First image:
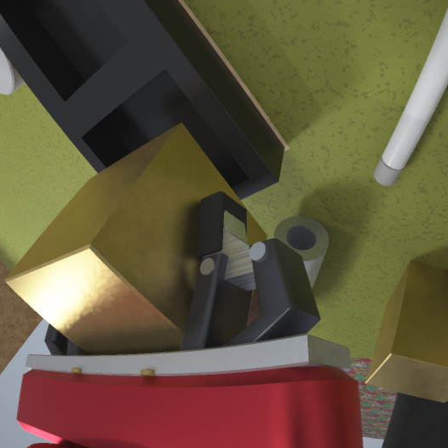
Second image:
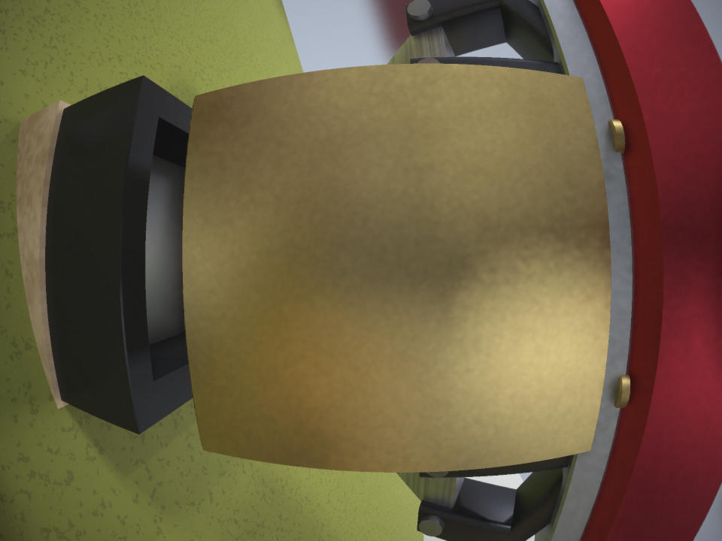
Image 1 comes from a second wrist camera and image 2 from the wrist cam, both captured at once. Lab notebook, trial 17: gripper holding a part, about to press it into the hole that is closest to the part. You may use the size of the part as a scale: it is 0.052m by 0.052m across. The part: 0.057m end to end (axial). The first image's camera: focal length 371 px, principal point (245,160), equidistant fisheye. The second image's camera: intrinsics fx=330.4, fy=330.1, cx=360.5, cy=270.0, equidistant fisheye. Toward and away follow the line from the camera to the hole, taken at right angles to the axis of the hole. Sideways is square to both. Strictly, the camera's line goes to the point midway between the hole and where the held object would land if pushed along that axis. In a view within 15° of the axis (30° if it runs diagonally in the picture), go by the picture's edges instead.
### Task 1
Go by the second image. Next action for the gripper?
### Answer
Tilt the part's back end 3° toward the bottom of the picture, pivoting on its leading end. Shift the part 4.8 mm toward the top of the picture and 14.4 mm away from the viewer. Then guide it straight in.
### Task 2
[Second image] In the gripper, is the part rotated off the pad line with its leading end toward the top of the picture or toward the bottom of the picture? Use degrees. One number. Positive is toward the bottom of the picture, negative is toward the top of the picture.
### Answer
0
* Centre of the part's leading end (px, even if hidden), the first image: (173,206)
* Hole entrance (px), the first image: (159,157)
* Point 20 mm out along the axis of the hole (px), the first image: (140,183)
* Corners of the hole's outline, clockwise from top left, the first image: (80,137), (165,68), (249,178), (157,225)
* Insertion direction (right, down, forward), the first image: [0.17, -0.50, 0.85]
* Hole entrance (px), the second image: (213,250)
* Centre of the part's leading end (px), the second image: (256,271)
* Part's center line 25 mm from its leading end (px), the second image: (378,268)
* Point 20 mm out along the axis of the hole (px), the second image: (282,250)
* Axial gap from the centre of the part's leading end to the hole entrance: 19.4 mm
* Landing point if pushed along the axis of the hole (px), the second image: (181,269)
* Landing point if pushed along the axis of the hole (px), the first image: (188,178)
